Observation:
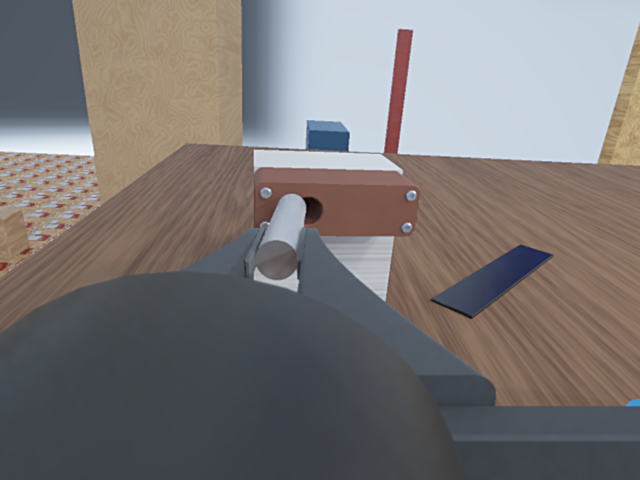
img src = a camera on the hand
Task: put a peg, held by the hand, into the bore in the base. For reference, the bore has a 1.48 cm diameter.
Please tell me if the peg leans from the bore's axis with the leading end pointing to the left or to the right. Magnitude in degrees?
6° right

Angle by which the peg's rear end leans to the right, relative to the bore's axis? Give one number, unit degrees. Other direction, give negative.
-6

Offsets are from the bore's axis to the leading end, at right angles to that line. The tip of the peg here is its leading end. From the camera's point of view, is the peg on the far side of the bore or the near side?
The near side

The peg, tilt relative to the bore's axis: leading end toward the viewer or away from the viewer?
away

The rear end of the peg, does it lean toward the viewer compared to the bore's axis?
yes
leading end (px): [291, 207]
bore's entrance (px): [308, 211]
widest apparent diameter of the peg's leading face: 28 px
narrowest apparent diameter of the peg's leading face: 27 px
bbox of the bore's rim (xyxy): [293, 197, 322, 225]
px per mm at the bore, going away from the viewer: 1.8
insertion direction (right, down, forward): [-0.14, -0.38, 0.91]
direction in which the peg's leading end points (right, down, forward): [0.00, -0.29, 0.96]
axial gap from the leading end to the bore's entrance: 9.8 mm
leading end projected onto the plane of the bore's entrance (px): [290, 201]
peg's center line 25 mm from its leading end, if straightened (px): [296, 225]
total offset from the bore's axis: 10.7 mm
